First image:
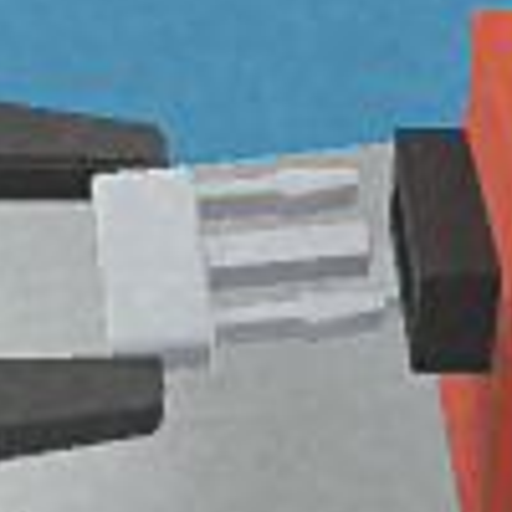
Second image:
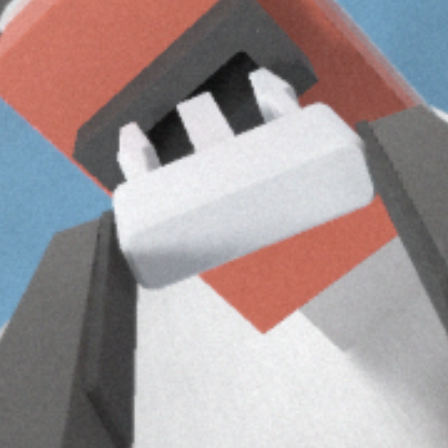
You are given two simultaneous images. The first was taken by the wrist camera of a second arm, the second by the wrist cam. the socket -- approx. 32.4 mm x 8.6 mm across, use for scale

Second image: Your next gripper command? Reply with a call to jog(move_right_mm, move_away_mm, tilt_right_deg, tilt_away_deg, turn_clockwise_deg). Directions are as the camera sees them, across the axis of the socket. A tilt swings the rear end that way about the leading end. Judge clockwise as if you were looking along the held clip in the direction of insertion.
jog(-1.3, 3.1, -6, 4, -22)
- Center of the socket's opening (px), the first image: (402,246)
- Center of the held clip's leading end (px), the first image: (367,248)
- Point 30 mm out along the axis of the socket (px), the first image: (232,248)
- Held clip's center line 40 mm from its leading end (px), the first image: (137,270)
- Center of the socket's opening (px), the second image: (193,119)
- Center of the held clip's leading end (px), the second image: (199,117)
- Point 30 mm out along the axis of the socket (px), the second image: (200,191)
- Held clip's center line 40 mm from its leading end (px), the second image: (242,201)
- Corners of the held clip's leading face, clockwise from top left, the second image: (119,128), (265,67), (279,106), (136,165)
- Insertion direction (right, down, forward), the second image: [0.00, -0.45, 0.89]
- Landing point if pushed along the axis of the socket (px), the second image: (198,103)
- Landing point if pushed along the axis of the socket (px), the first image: (405,248)
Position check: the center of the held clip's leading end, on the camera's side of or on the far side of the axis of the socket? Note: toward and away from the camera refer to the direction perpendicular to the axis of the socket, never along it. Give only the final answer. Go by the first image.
Camera's side
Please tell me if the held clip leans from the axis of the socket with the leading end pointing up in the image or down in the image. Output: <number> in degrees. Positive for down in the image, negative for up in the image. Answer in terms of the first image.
-5
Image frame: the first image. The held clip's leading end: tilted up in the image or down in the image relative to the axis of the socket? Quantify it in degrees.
Up, 5 deg
